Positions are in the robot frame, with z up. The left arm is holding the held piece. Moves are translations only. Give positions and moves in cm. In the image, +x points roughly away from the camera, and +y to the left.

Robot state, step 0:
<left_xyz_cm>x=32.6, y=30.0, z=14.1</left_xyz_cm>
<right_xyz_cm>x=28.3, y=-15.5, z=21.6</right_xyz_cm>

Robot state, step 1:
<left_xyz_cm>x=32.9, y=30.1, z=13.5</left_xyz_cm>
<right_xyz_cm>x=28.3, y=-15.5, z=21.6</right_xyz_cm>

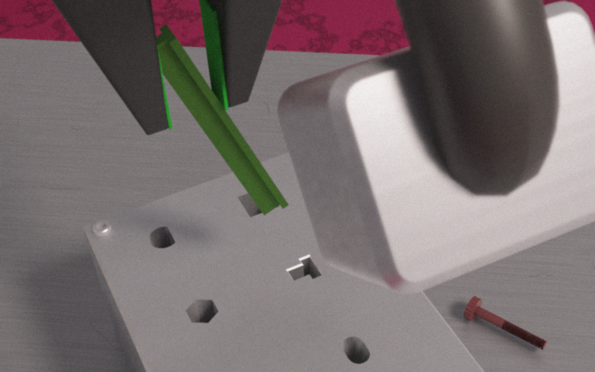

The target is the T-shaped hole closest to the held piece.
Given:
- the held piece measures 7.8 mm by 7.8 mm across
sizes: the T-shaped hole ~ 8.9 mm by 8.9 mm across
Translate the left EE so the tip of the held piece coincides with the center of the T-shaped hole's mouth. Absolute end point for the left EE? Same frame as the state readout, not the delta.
x=33.1, y=29.3, z=10.3
